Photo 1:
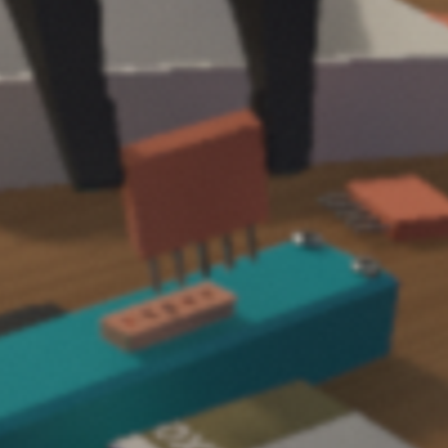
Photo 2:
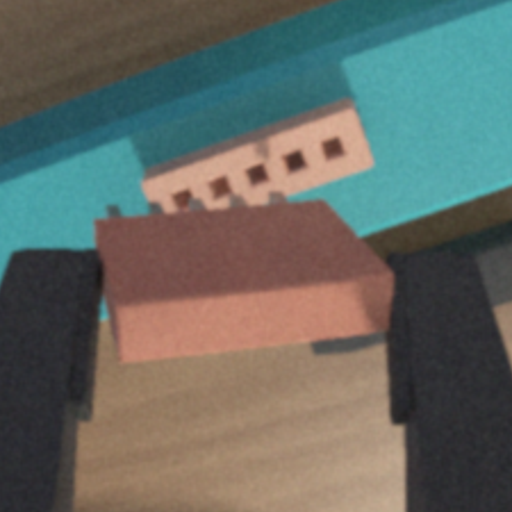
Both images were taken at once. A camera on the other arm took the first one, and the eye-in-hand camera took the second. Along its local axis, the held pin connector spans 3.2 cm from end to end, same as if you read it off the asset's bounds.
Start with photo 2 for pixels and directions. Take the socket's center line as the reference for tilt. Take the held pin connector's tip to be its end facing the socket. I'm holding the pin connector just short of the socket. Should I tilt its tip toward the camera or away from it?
Toward the camera.

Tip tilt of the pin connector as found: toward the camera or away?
As found, the tip is tilted 8° away from the camera.

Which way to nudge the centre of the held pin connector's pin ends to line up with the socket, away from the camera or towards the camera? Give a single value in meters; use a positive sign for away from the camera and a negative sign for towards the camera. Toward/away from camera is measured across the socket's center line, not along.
-0.0018

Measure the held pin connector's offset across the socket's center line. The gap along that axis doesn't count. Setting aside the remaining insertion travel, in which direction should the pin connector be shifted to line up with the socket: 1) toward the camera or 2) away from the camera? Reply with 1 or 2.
1

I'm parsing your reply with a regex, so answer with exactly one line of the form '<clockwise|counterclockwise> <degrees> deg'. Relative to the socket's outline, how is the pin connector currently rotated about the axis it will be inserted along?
clockwise 22 deg
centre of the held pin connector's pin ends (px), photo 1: (206,275)
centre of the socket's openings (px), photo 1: (170,307)
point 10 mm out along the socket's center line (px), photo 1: (173,260)
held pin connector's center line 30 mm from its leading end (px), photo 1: (189,145)
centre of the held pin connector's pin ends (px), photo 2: (194,203)
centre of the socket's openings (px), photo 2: (256,174)
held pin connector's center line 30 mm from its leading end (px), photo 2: (254,309)
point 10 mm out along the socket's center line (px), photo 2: (257,211)
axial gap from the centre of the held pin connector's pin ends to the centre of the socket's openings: 0.0054 m
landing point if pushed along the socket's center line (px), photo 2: (196,184)
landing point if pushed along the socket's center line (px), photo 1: (204,300)
